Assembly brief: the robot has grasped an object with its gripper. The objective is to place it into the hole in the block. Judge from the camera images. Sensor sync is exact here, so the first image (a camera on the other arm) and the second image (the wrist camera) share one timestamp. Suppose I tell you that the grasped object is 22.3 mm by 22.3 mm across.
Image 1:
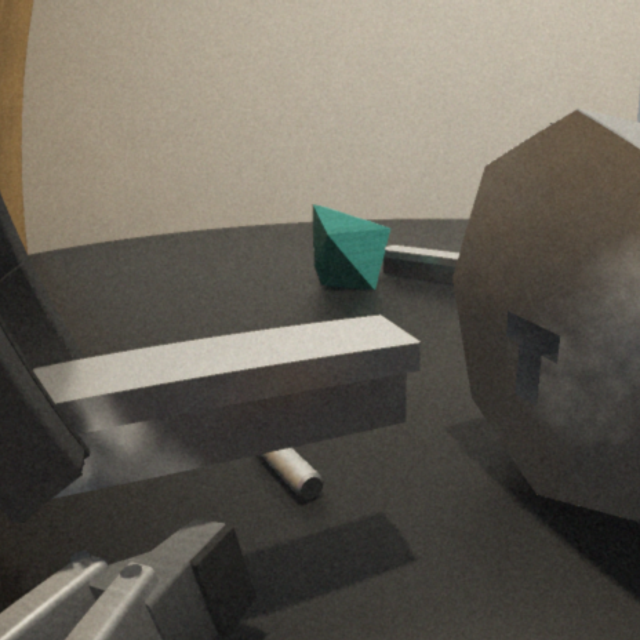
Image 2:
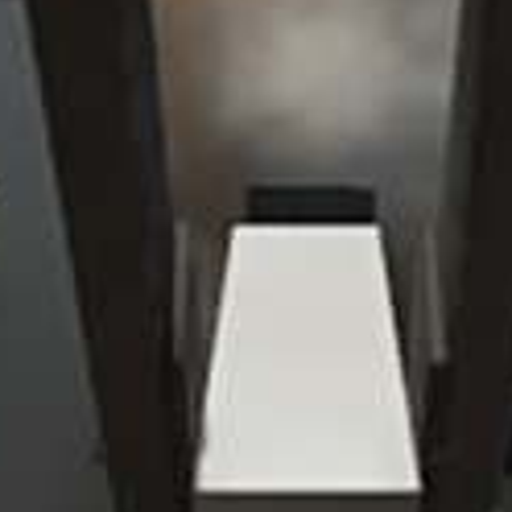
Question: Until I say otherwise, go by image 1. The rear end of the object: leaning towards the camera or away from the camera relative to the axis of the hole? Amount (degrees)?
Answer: 2 deg towards
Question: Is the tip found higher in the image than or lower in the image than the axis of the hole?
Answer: Higher
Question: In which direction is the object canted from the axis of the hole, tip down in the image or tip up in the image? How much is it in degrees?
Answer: 1 deg down
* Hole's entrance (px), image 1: [528, 362]
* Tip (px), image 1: [398, 372]
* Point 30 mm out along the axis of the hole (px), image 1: [433, 382]
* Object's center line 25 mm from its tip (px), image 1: [297, 390]
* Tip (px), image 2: [305, 298]
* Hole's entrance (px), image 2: [310, 252]
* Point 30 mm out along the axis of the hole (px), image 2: [307, 306]
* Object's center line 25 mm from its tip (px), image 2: [305, 349]
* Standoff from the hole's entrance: 39.6 mm
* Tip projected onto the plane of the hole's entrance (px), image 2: [310, 227]
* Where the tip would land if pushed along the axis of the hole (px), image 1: [530, 347]
